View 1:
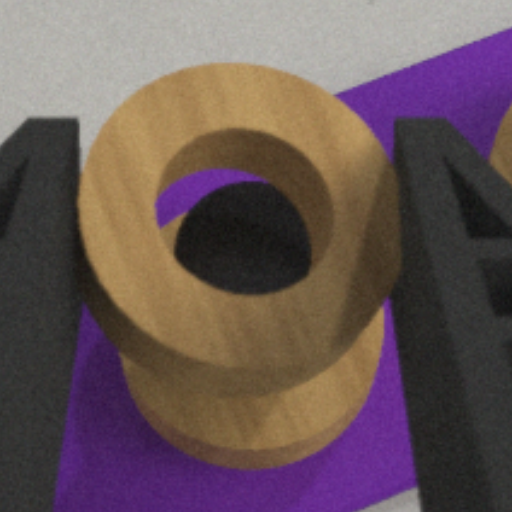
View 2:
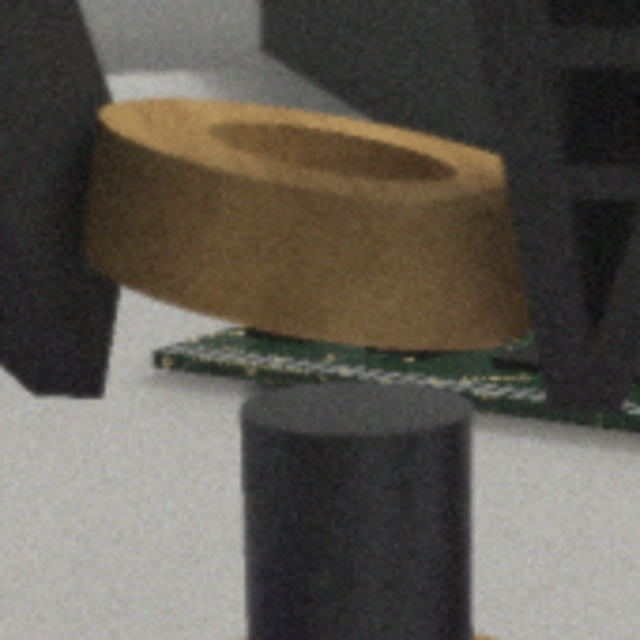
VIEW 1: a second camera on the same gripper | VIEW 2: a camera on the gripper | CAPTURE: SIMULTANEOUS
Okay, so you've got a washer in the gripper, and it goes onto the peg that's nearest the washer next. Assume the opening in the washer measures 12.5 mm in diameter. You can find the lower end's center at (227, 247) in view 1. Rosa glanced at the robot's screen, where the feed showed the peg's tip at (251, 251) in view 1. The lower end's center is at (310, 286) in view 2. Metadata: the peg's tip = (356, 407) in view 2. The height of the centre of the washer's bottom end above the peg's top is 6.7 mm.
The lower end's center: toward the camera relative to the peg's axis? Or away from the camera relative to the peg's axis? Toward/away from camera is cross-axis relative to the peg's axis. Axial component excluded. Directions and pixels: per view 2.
Toward
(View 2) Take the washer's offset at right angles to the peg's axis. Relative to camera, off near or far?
Near
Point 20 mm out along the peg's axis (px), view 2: (349, 11)
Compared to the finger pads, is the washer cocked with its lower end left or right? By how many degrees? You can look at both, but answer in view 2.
Left, 11°
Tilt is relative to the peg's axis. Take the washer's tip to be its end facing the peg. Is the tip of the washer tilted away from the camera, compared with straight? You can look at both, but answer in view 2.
Yes
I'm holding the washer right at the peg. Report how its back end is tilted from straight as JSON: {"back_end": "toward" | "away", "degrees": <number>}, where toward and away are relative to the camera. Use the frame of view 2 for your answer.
{"back_end": "toward", "degrees": 2}
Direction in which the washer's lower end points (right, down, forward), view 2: [-0.18, 0.94, 0.27]
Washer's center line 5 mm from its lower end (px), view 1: (240, 220)
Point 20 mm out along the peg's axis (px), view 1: (254, 137)
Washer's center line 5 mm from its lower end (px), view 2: (326, 188)
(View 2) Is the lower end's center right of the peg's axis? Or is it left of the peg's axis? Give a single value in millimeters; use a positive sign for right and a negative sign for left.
-2
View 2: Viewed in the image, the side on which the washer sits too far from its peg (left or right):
Left
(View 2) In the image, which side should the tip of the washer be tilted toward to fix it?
Right
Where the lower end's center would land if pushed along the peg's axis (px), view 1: (228, 280)
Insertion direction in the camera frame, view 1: [0.00, 0.37, 0.93]
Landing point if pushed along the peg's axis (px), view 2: (312, 417)
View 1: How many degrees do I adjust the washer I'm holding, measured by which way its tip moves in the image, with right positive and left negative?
11°
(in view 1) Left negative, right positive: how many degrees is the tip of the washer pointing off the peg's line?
-11°
